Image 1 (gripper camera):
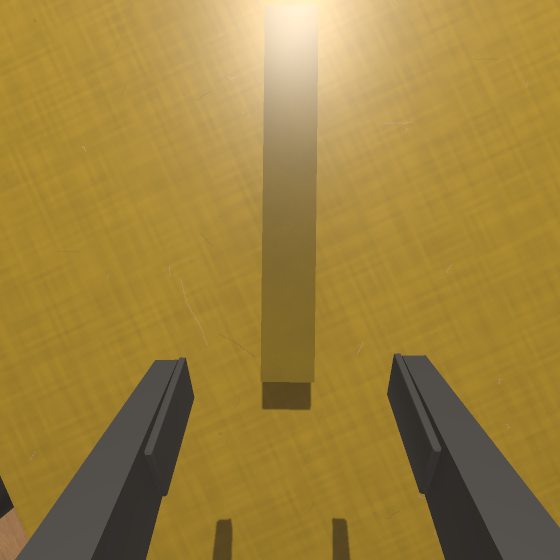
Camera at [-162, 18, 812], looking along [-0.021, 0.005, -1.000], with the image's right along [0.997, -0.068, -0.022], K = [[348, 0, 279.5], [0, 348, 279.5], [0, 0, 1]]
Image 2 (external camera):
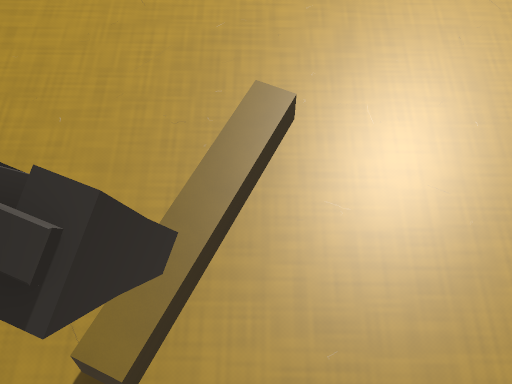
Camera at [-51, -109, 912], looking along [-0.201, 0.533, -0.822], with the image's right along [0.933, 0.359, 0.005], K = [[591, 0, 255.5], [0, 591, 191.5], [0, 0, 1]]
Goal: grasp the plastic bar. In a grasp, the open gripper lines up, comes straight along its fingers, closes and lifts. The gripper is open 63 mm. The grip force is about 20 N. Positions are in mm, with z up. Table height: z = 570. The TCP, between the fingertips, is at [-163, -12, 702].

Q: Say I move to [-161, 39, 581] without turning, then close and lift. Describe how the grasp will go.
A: It's held firmly, and lifts cleanly.

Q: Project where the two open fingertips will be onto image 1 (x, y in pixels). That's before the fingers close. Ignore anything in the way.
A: [239, 251] and [334, 249]
